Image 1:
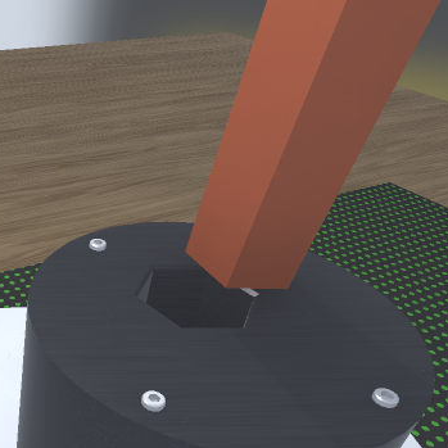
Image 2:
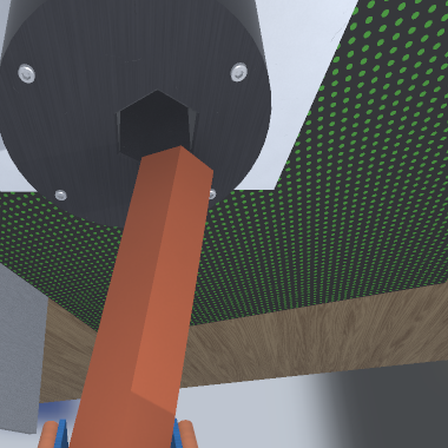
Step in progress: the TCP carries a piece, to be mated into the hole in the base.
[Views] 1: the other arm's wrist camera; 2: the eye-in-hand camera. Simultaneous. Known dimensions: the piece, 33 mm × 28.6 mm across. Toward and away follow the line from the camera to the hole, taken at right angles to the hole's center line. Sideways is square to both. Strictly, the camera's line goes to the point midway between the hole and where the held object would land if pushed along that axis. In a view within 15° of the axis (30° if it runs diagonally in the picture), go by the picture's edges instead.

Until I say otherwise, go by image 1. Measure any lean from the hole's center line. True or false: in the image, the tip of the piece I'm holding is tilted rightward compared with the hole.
False
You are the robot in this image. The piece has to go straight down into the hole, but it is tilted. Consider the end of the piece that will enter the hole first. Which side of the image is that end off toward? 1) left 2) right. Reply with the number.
1
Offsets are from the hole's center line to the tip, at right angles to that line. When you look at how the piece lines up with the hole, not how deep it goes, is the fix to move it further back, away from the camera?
No
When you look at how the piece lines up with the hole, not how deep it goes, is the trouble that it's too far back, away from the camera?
Yes
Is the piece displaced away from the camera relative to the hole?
Yes
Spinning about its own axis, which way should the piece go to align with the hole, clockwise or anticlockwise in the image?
It should go anticlockwise.
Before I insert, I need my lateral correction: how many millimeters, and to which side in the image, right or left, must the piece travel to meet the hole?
8.7 mm, left
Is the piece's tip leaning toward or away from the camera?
It's leaning away from the camera.
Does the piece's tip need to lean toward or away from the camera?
It needs to lean toward the camera.
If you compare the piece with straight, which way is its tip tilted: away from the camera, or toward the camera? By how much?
Away from the camera, 11 degrees
